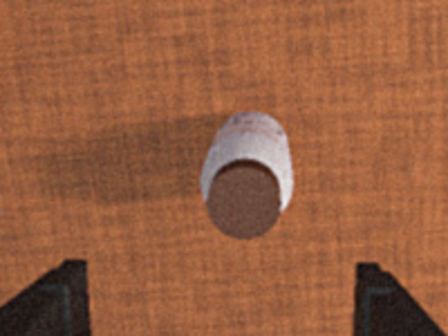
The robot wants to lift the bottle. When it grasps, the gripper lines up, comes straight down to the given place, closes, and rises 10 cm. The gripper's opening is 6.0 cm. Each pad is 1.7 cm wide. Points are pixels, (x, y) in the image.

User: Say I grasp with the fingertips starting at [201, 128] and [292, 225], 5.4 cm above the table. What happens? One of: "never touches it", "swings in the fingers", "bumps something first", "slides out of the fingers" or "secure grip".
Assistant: secure grip
